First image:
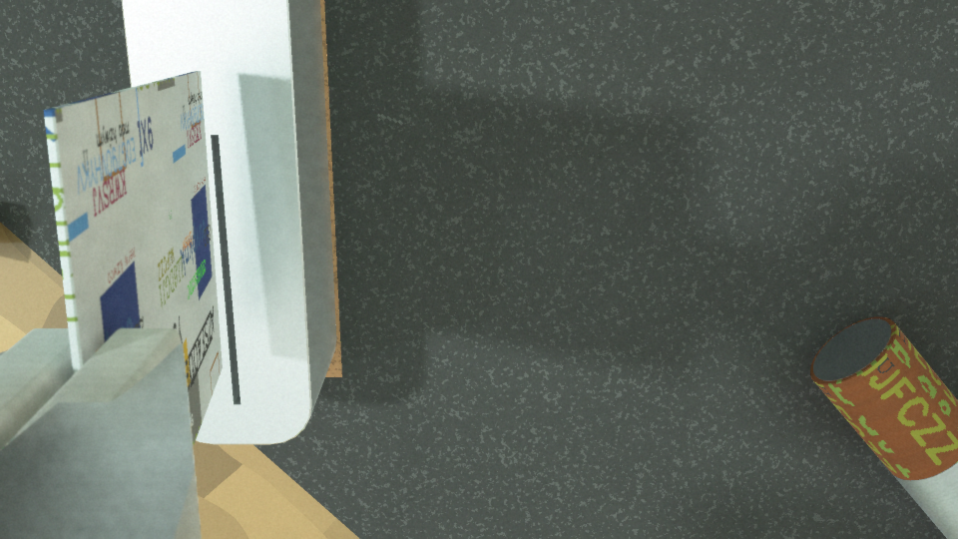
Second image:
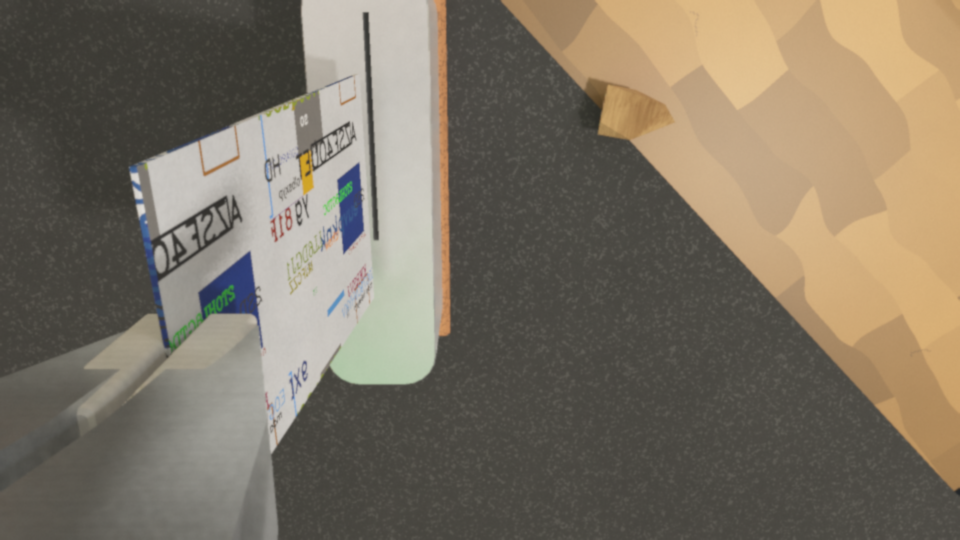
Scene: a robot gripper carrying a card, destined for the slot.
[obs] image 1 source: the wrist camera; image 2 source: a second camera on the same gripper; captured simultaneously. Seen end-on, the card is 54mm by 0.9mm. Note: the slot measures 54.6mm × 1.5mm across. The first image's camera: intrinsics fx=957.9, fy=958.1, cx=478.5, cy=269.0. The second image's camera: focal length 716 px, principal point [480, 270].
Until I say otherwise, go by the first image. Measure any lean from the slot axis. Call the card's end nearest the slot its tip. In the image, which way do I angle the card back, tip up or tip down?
Tip up
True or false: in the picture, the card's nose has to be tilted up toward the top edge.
True
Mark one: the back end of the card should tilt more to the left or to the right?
left
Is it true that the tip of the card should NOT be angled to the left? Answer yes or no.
yes
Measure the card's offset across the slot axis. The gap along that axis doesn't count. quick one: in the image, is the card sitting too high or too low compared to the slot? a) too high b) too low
a
